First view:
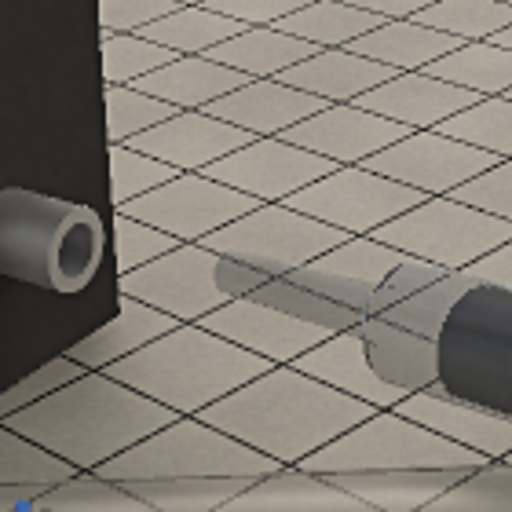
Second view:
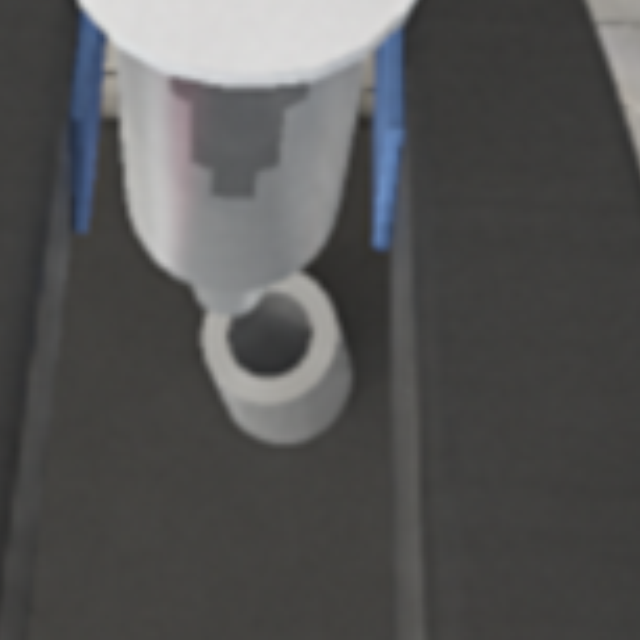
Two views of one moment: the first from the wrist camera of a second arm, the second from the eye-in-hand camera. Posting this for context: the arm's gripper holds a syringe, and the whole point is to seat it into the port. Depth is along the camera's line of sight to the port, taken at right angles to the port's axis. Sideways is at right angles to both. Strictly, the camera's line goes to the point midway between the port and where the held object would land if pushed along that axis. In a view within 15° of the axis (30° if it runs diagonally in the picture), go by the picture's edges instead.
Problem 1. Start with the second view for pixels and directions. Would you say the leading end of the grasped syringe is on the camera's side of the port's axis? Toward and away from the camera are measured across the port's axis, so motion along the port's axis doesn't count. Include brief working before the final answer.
The second view: tip at (228, 279), port at (269, 334)
The first view: tip at (229, 271), port at (76, 250)
Let g be the gap along the axis, d the offset away from the second view's camera, and s the offset to the right in the second view
s ≈ -1.2 mm
In the second view it looks 4.2 mm out along the axis: 0.32 g + 0.95 d + 0.01 s = 4.2
In the first view it looks 16.3 mm out along the axis: 0.81 g + 0.49 d - 0.31 s = 16.3
Solving: g = 21.3 mm, d = -2.8 mm
Answer: yes

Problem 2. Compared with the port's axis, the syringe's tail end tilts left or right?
right

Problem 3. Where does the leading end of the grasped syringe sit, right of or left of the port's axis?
left

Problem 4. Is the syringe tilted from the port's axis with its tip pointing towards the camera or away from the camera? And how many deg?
8 degrees away
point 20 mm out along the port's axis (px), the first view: (221, 292)
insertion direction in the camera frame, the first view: [-0.76, -0.19, 0.63]
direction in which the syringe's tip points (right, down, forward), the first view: [-0.64, -0.16, 0.76]
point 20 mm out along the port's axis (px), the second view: (233, 241)
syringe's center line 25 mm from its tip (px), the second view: (233, 179)
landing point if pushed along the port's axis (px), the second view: (268, 375)
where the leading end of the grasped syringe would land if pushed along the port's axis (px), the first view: (74, 226)

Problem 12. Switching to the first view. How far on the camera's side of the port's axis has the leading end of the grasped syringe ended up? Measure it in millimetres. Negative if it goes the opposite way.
1.6

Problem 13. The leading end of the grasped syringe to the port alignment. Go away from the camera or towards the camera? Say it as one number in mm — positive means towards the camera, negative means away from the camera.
-1.6
